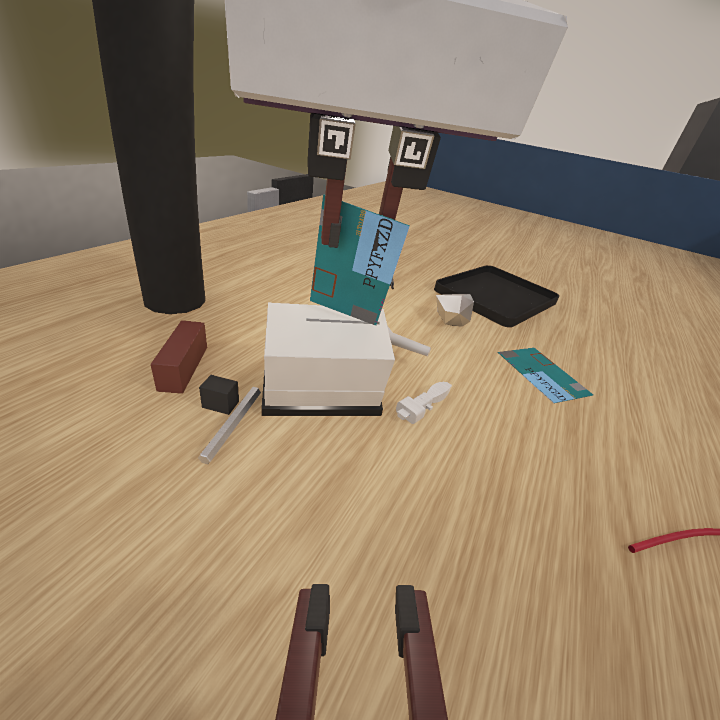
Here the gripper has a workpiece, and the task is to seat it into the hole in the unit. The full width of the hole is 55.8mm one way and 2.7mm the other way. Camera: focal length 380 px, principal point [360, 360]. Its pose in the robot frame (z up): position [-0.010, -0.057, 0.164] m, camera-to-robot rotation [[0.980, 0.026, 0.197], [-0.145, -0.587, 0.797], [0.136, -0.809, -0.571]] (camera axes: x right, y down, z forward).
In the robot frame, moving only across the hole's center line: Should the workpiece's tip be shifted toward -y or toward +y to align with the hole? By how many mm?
5.5 mm -y
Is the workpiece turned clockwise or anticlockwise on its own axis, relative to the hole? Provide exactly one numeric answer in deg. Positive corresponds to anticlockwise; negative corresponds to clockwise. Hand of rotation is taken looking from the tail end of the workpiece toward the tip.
-24
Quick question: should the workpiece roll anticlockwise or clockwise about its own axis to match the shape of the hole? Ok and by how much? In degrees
24 deg anticlockwise
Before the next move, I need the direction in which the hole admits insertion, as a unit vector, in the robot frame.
[0.00, 0.22, -0.98]
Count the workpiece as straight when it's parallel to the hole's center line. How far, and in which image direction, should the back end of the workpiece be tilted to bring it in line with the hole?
2° to the left
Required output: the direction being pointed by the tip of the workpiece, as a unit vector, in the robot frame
[-0.02, 0.29, -0.96]
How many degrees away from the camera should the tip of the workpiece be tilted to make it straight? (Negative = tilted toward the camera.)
-4°
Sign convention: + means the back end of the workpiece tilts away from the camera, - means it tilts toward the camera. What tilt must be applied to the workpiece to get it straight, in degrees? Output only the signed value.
+4
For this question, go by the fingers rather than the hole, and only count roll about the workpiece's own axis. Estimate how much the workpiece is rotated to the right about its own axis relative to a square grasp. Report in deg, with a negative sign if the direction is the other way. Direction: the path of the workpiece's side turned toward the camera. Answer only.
-24
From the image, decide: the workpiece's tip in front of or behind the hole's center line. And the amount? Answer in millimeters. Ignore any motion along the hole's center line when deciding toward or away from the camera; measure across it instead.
5.5 mm behind
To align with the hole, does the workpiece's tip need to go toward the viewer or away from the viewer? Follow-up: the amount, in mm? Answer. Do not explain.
5.5 mm toward
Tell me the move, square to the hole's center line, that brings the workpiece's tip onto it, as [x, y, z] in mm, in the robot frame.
[0.5, -5.5, -1.2]
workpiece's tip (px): [343, 313]
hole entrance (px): [343, 321]
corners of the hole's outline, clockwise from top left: [306, 318], [379, 321], [379, 324], [306, 320]
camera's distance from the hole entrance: 28.8 cm
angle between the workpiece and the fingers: 4 deg
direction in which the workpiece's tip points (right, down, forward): [-0.19, 0.60, 0.77]
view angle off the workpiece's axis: 46 deg
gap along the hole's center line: 3.1 mm
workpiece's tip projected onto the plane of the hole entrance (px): [342, 316]
